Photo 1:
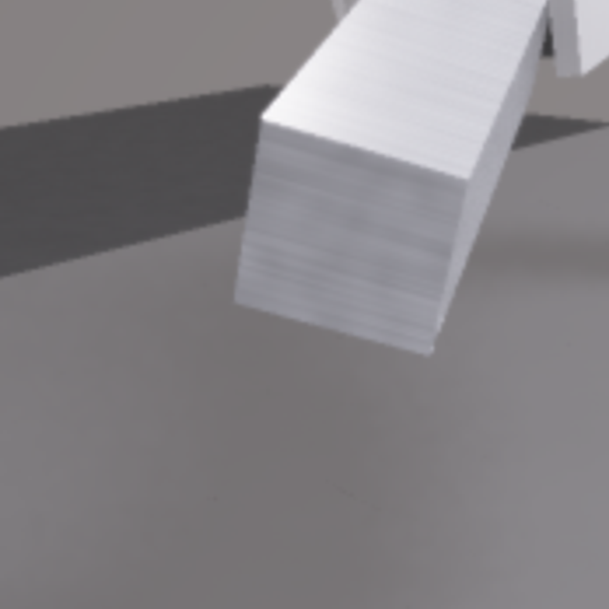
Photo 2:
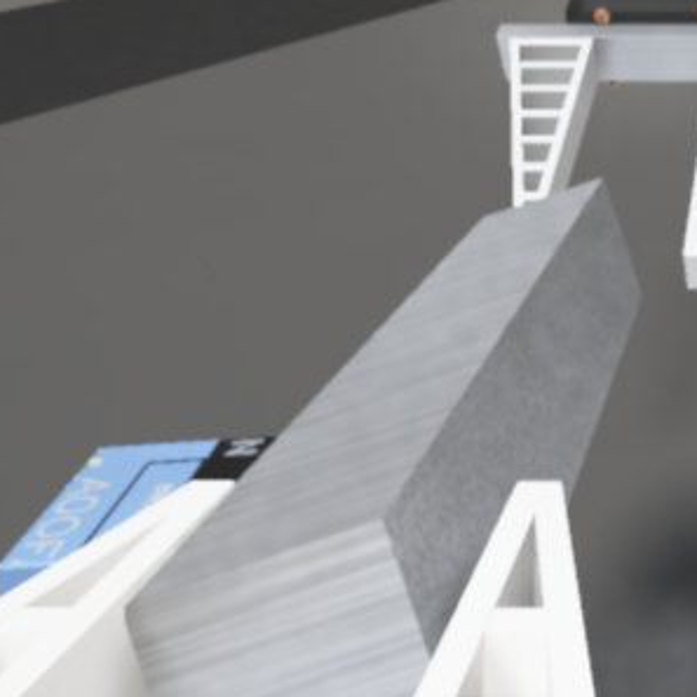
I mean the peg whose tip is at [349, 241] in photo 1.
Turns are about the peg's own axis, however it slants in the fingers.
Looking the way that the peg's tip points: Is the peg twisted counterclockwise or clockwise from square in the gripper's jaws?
Counterclockwise

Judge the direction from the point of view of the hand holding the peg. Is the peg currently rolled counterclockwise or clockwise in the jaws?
Counterclockwise

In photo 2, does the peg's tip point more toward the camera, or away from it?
Away

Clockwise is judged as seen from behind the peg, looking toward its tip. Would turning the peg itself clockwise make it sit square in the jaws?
Yes
